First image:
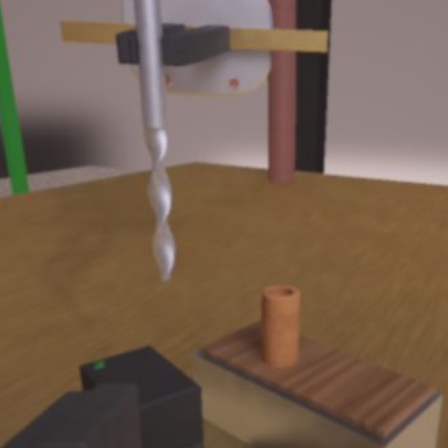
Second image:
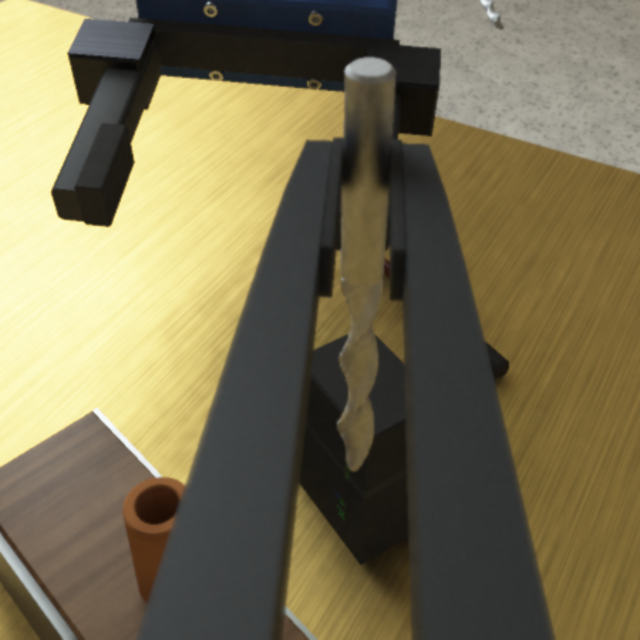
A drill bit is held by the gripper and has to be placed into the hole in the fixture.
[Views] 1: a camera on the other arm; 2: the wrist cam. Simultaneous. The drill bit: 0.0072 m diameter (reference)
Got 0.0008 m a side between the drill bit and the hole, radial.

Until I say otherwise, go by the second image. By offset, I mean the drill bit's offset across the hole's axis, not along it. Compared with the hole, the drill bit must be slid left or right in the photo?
Left
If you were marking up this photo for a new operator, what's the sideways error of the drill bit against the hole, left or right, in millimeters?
Right, 39.6 mm
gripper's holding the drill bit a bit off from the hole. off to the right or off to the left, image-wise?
to the right
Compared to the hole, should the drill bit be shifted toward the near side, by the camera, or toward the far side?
Toward the near side, 1.4 mm.
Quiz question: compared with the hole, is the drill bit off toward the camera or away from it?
Away from it
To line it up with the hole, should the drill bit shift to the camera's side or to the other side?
the camera's side
